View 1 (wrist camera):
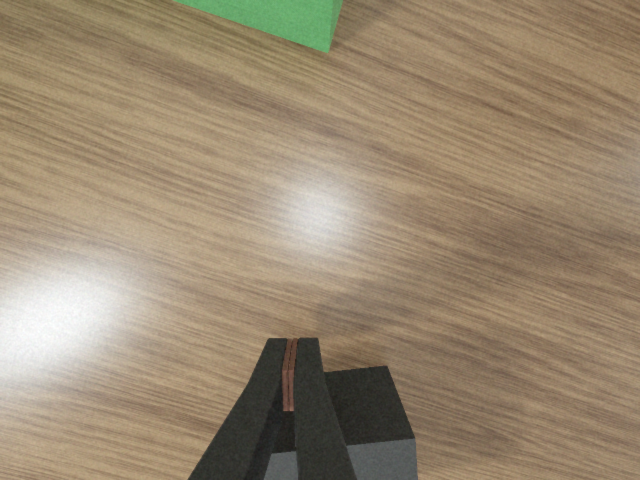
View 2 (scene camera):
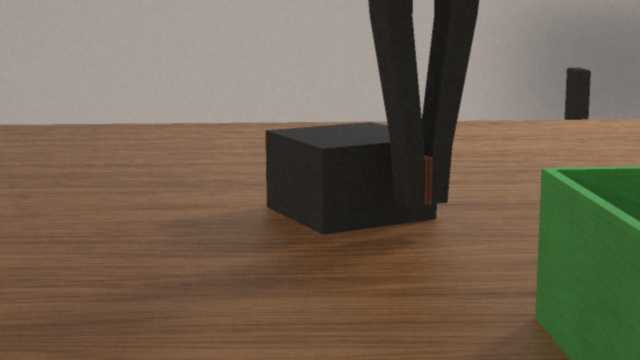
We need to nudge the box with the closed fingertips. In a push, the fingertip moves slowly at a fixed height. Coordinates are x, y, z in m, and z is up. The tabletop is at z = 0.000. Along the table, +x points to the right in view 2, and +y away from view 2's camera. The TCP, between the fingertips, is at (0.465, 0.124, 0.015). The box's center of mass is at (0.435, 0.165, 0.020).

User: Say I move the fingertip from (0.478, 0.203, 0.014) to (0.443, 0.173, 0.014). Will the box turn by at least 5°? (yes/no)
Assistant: no
